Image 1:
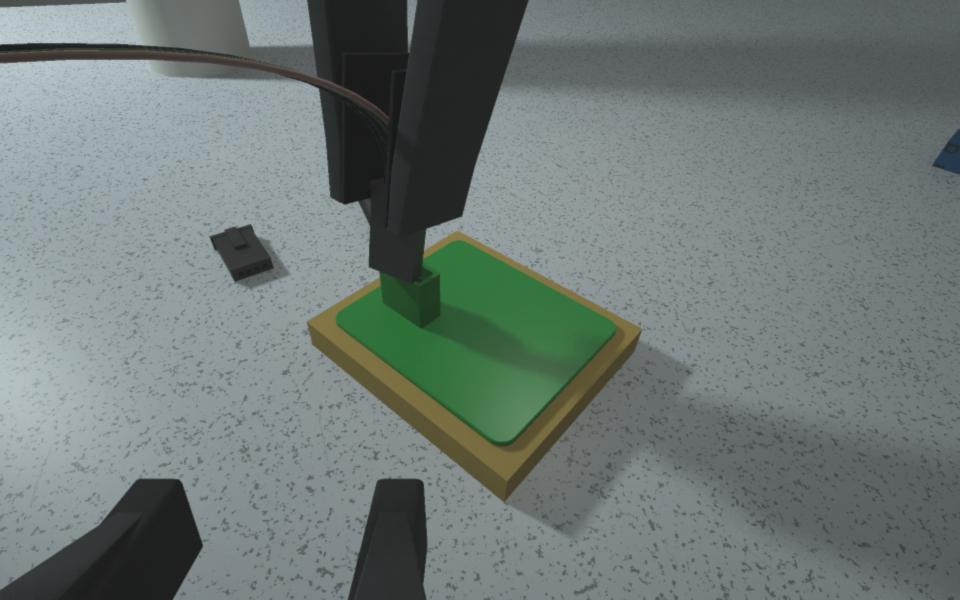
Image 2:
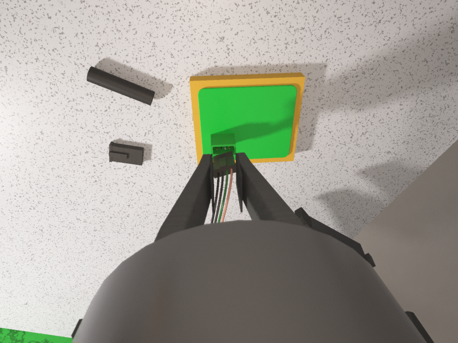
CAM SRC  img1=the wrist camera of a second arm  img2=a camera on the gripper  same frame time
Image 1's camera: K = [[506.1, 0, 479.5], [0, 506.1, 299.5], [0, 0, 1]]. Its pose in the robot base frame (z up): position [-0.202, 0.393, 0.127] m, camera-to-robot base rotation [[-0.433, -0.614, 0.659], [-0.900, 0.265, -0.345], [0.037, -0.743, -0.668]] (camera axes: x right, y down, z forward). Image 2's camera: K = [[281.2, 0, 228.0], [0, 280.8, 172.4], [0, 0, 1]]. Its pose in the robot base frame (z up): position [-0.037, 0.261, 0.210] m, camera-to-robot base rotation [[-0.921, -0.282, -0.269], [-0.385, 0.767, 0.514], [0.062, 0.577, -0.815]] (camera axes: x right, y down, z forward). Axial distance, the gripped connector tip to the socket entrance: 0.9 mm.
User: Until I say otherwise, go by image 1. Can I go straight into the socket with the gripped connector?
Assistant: Not yet. Tilt the gripped connector's tail end 8 degrees left and 7 degrees to the near side, pivoting on its tip. Turn it 15 degrees clockwise, as seen from its tail end. Move the gripped connector 4.2 mm right and 3.3 mm to the far side. Then guide it straight in.
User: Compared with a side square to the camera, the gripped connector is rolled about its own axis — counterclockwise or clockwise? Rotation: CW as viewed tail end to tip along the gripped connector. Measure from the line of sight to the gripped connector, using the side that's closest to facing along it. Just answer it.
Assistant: Clockwise
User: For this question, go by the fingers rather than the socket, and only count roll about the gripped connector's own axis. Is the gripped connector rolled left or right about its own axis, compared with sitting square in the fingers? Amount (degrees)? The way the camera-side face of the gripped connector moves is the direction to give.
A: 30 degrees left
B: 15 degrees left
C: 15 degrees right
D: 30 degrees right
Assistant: C
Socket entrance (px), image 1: x=408, y=267
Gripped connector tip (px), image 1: x=394, y=272
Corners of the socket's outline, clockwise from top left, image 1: x=383, y=260, x=398, y=252, x=434, y=273, x=419, y=283
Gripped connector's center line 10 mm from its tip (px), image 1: x=396, y=242
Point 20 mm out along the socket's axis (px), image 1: x=404, y=210
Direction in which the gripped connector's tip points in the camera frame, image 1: [-0.15, 0.83, 0.54]
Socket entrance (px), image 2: x=223, y=150
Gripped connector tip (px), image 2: x=223, y=156
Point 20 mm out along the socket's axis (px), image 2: x=224, y=164
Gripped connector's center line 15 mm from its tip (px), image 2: x=224, y=164
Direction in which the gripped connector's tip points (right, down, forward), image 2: [-0.05, -0.41, 0.91]
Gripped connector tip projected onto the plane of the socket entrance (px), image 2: x=223, y=156
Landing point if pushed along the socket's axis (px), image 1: x=395, y=274
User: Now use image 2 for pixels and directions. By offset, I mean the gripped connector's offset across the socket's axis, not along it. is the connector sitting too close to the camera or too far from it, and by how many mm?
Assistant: too far from the camera, 5.4 mm
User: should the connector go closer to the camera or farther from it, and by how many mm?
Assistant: closer to the camera, 5.4 mm
